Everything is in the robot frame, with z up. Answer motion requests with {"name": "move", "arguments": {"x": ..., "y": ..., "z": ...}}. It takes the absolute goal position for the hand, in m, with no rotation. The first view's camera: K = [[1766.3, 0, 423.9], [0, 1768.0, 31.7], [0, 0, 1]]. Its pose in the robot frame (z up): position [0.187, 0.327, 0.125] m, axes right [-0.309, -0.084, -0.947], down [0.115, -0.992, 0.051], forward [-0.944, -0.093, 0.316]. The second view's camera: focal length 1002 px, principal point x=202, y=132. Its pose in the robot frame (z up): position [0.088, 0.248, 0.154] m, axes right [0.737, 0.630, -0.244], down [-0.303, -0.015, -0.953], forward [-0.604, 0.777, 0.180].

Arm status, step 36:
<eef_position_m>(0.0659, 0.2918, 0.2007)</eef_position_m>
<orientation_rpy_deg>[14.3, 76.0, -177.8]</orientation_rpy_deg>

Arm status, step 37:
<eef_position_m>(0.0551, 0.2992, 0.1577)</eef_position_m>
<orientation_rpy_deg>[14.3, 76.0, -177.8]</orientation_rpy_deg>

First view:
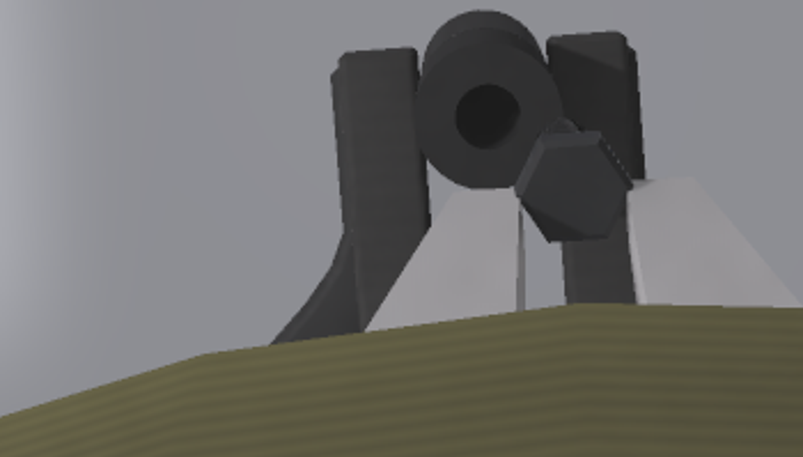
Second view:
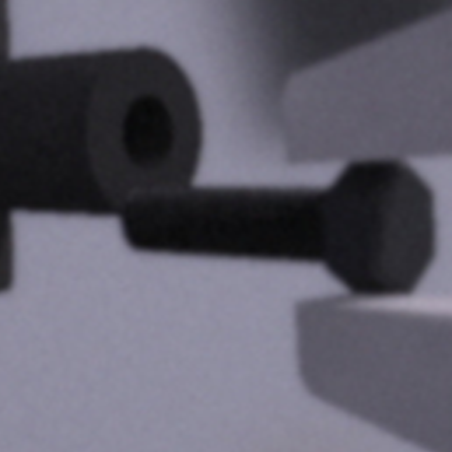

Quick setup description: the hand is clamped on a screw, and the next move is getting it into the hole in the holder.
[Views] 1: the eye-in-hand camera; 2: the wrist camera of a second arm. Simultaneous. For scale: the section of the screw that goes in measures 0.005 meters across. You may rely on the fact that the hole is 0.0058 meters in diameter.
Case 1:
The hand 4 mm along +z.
{"name": "move", "arguments": {"x": 0.0551, "y": 0.2992, "z": 0.1617}}
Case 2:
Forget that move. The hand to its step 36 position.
{"name": "move", "arguments": {"x": 0.0659, "y": 0.2918, "z": 0.2007}}
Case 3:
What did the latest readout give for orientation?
[14.3, 76.0, -177.8]
